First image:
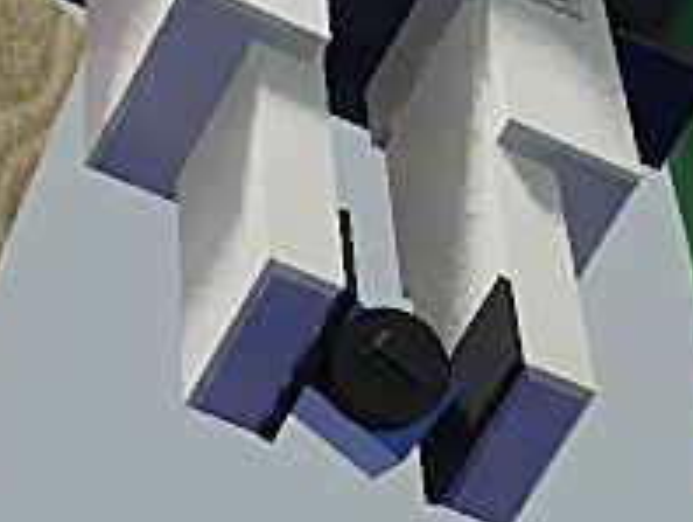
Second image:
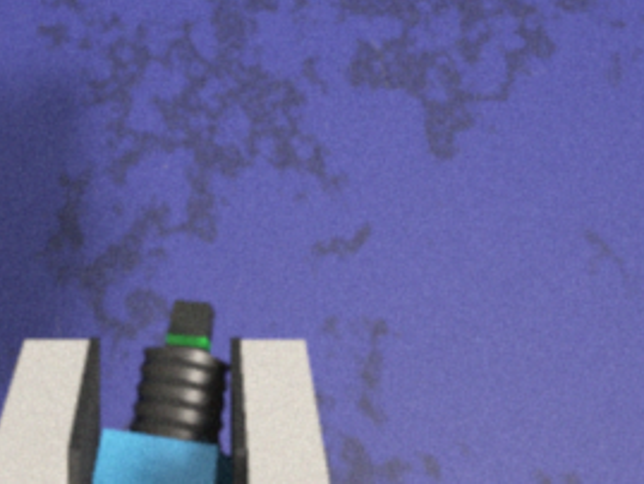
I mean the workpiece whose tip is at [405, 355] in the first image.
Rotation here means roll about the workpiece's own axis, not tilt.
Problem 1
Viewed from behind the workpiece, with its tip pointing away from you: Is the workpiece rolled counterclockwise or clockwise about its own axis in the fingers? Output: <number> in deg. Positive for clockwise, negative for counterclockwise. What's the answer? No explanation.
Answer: -19
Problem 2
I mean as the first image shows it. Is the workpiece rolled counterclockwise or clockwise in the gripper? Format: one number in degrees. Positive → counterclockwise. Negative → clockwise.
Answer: -19
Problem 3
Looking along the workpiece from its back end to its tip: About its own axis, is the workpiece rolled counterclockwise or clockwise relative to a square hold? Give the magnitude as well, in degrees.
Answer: Counterclockwise, 19 degrees
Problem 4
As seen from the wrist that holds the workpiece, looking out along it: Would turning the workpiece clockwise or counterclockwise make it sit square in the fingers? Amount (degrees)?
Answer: Clockwise, 19 degrees
